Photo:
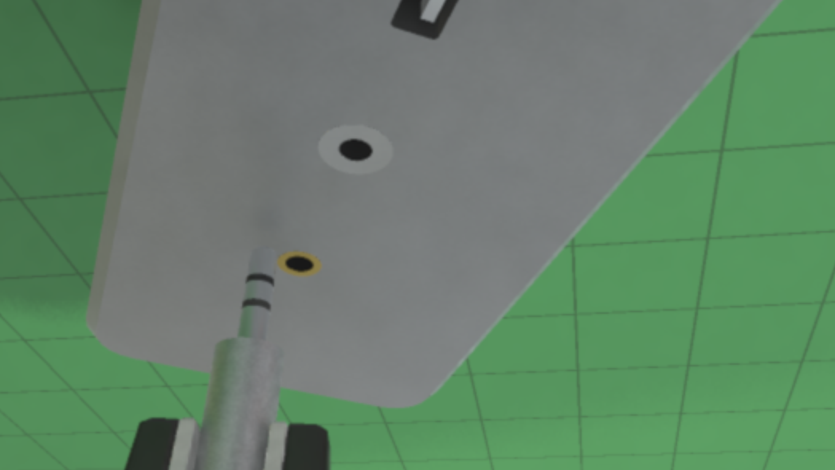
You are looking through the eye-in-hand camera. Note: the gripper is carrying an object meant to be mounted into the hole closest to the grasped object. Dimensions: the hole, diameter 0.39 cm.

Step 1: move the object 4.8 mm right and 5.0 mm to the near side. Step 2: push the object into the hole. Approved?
No. That move goes the wrong way. Tilt the object's rear end 5° to the near side, pivoting on its tip. Shift the object 4.8 mm right and 5.0 mm to the far side. Then guide it straight in.
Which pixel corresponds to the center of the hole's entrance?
(299, 263)
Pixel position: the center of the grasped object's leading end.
(264, 250)
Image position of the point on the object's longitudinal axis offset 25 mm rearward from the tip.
(236, 441)
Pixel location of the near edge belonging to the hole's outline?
(300, 255)
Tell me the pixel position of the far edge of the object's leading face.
(264, 255)
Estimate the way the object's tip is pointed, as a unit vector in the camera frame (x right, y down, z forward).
[0.03, -0.84, 0.55]
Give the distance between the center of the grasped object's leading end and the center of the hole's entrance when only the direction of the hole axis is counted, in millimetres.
2.1 mm
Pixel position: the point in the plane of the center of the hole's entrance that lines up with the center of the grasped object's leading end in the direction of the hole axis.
(266, 237)
